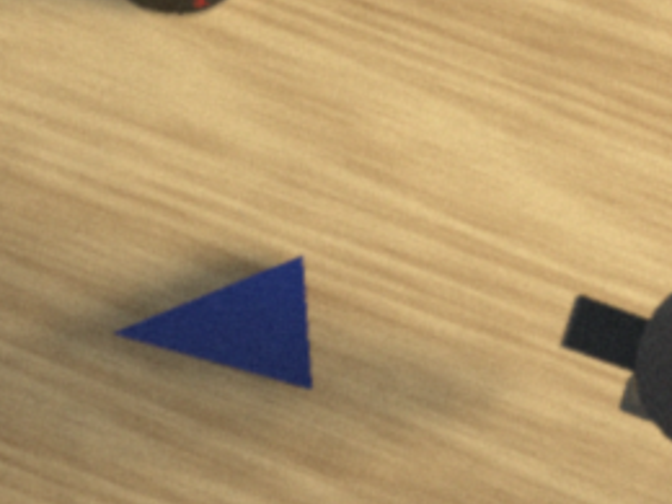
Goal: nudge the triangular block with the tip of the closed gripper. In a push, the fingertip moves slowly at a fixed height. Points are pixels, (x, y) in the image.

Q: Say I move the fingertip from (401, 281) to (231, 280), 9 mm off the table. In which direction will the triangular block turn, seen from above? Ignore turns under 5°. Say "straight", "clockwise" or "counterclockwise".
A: counterclockwise
